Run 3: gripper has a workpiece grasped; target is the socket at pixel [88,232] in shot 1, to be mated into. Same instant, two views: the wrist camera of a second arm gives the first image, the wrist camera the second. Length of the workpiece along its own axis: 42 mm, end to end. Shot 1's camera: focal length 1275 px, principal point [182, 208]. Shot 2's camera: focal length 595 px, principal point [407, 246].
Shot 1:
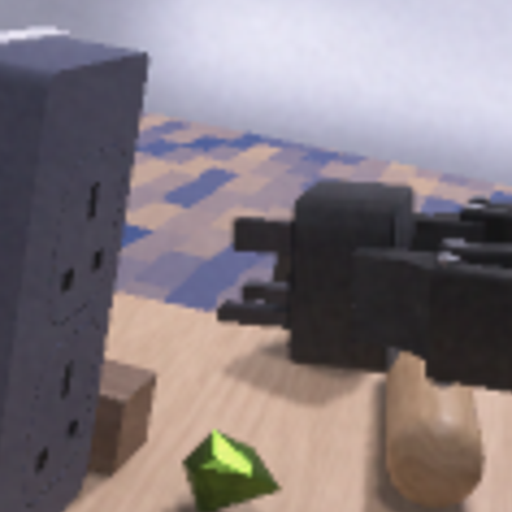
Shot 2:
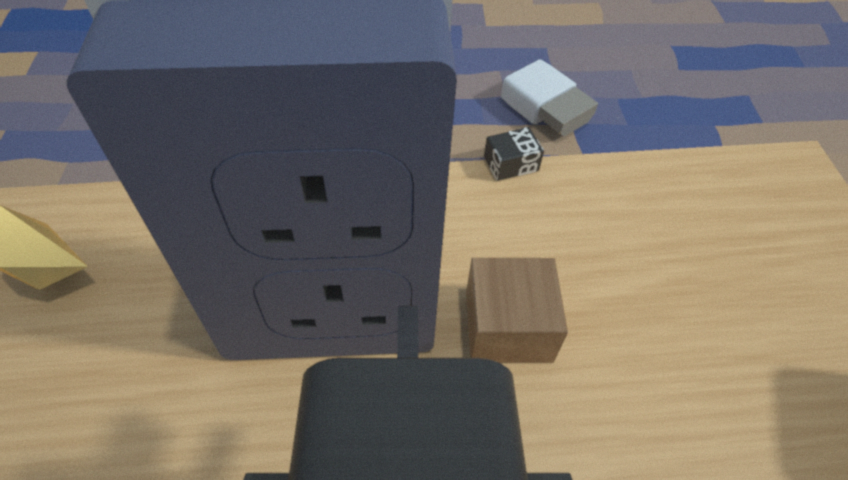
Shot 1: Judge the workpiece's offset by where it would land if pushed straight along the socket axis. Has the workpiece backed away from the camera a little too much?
Yes
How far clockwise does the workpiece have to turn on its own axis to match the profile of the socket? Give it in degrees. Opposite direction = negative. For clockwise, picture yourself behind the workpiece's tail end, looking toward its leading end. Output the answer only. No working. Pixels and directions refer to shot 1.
0.0
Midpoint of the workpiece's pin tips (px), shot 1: [233, 262]
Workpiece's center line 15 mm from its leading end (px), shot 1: [292, 267]
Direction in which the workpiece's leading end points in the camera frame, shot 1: [-0.95, -0.07, 0.29]
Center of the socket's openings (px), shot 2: [317, 210]
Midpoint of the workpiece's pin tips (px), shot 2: [407, 337]
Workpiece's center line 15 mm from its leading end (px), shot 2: [407, 400]
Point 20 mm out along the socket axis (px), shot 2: [314, 281]
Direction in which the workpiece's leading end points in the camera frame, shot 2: [0.00, -0.72, 0.70]
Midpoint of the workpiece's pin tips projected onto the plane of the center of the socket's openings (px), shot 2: [401, 220]
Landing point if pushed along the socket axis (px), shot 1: [111, 235]
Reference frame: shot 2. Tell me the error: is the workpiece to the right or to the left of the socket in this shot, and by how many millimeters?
To the right, 20 millimeters
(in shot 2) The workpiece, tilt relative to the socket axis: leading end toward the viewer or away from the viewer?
Away
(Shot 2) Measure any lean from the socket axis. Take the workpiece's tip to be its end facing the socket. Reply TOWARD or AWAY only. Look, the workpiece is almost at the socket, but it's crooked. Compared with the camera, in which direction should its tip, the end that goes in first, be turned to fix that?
TOWARD
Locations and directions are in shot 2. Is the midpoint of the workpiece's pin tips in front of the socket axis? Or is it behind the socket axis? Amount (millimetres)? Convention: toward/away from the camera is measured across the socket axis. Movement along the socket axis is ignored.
4 mm behind
